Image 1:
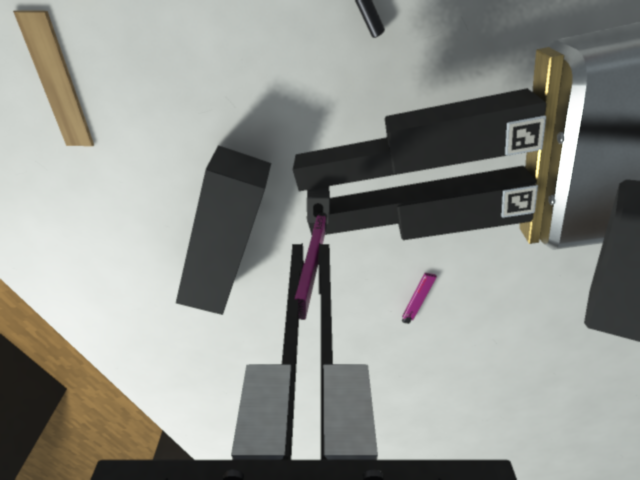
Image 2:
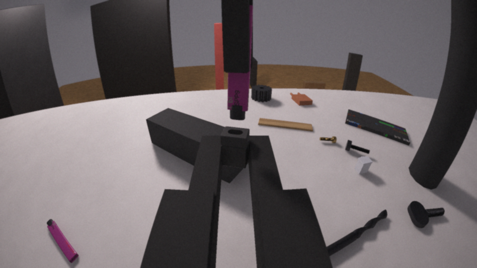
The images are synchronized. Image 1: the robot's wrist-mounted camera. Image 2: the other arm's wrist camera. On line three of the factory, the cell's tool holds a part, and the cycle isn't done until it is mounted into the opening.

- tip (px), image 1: x=322, y=219
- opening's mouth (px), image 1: x=318, y=210
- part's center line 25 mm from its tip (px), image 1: x=315, y=249
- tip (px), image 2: x=237, y=118
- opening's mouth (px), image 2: x=235, y=132
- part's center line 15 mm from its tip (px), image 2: x=238, y=92
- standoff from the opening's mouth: 10.6 mm
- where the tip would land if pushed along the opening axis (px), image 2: x=237, y=134
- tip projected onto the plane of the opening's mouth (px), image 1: x=322, y=207

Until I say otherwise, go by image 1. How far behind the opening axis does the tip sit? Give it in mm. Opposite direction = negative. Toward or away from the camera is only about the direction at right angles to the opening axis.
-1.9

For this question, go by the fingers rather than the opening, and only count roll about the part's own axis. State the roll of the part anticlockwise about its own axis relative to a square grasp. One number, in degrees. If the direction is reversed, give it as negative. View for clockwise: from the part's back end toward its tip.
0

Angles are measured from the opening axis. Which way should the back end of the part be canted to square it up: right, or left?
It should be canted right.

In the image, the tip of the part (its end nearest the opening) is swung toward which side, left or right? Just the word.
right

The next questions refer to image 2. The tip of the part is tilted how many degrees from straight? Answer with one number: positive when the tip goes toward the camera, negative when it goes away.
+7°

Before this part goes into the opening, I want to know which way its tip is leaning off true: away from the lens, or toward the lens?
Toward the lens
